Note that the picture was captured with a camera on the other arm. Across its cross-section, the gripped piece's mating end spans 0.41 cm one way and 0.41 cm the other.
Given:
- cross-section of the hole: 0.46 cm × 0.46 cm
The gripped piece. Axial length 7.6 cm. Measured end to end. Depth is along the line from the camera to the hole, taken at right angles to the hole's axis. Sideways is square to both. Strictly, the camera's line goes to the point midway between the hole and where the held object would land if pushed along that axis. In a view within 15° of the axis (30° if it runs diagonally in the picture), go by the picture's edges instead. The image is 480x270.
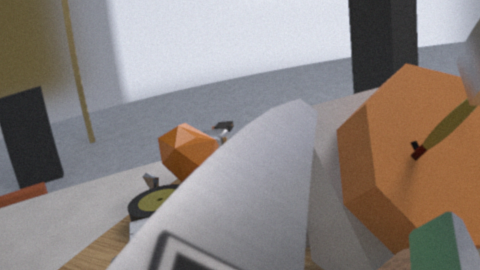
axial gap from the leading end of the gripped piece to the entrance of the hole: 0.7 mm
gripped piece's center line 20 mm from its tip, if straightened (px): (441, 140)
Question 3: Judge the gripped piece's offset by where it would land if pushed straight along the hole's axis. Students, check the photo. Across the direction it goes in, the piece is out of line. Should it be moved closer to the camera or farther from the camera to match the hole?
Farther
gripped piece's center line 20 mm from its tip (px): (434, 137)
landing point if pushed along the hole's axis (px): (414, 156)
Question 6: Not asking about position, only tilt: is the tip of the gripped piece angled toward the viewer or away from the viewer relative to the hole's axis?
away
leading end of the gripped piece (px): (415, 156)
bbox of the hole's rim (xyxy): [409, 139, 420, 151]
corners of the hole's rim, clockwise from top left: (409, 142), (416, 139), (420, 148), (414, 151)
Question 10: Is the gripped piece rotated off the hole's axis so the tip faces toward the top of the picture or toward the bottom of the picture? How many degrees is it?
7 deg down
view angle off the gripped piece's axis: 37 deg
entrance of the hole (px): (415, 145)
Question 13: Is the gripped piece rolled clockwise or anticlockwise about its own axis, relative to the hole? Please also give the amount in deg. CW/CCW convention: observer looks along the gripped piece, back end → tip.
Hard to tell from this view: somewhere between 6 deg clockwise and 32 deg anticlockwise. A closer look or another angle would help.
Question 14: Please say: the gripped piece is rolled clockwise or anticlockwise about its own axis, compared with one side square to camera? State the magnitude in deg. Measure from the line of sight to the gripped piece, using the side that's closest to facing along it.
Can't tell exactly from this view: somewhere between 29 deg clockwise and 9 deg anticlockwise. I'd look again from closer, or from another side.
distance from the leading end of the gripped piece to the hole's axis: 6.1 mm
